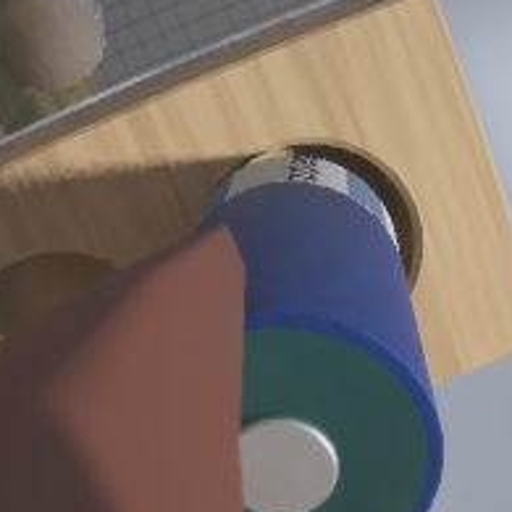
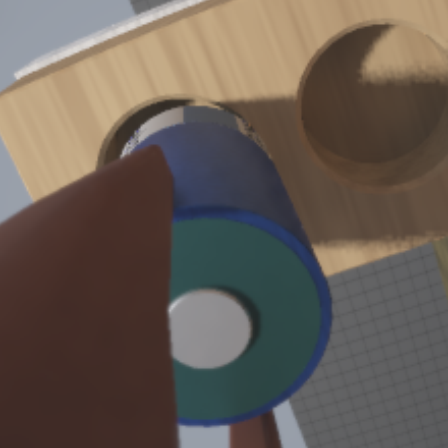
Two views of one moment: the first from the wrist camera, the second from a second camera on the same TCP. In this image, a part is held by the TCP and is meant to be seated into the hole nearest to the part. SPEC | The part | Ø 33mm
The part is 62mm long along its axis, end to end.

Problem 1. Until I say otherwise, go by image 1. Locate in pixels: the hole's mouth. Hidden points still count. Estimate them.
[310, 251]
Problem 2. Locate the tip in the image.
[294, 255]
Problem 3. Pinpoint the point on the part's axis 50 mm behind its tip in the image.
[283, 410]
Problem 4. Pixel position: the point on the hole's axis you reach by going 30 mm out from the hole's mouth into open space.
[332, 315]
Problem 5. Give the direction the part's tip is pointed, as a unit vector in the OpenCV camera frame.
[0.03, -0.41, 0.91]
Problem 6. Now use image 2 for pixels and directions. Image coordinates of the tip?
[195, 182]
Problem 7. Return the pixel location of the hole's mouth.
[182, 180]
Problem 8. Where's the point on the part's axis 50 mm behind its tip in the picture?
[203, 289]
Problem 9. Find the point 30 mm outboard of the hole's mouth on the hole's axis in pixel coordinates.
[166, 241]
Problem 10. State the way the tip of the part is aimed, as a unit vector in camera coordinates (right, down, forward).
[-0.03, -0.36, 0.93]
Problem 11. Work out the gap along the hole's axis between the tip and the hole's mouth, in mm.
1.9 mm
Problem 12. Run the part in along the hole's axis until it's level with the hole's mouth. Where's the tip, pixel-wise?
[196, 179]
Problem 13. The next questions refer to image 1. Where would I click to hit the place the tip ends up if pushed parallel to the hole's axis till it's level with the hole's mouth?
[293, 252]
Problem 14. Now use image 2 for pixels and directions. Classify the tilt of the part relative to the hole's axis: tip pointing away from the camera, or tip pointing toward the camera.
away
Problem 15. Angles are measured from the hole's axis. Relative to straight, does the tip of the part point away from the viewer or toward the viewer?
away
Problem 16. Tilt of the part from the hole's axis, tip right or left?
left
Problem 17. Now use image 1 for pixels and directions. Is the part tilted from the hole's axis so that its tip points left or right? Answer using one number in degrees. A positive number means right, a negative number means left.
+7
